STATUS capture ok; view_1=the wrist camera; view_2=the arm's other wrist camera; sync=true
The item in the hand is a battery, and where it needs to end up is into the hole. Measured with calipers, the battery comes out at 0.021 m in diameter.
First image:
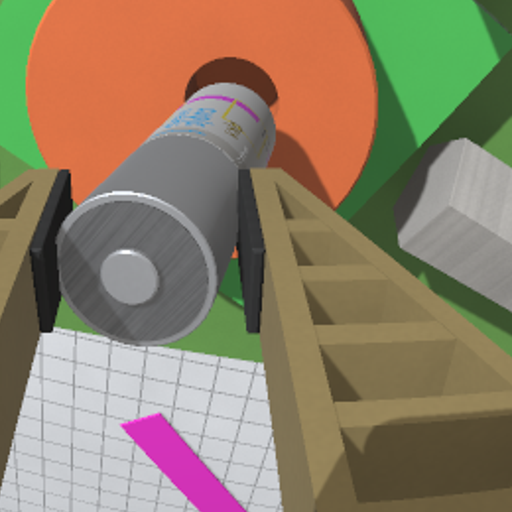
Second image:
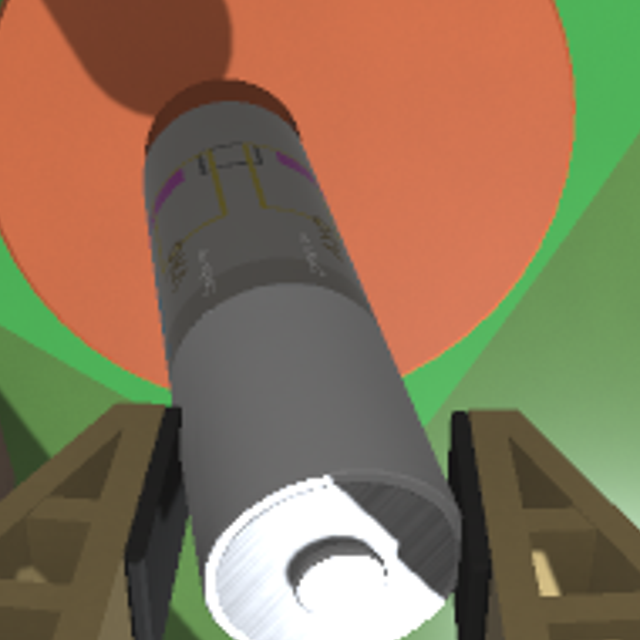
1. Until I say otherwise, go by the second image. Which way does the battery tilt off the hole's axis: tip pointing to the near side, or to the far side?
Near side
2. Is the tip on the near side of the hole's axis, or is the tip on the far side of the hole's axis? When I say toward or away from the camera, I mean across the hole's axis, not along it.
Near side
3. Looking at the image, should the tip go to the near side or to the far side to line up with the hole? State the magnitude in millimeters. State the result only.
1.2 mm to the far side
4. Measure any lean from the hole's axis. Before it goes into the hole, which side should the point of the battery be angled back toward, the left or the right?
It should be angled back toward the right.
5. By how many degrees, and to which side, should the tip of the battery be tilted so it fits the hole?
2° to the right
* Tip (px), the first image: (226, 131)
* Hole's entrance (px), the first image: (231, 102)
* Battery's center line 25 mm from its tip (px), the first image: (204, 165)
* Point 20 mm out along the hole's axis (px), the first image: (221, 138)
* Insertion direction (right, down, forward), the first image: [0.16, -0.49, 0.86]
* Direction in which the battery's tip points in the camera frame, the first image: [0.22, -0.33, 0.92]
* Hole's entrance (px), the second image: (224, 156)
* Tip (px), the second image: (225, 177)
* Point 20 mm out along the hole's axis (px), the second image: (232, 200)
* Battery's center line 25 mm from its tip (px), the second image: (253, 279)
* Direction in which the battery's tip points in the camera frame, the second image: [-0.21, -0.33, 0.92]
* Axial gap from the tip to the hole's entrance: 13.7 mm
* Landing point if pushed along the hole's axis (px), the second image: (220, 148)
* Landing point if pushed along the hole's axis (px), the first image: (233, 106)
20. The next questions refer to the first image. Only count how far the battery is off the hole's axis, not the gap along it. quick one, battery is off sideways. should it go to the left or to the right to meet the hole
to the left
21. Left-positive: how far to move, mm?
0.7 mm
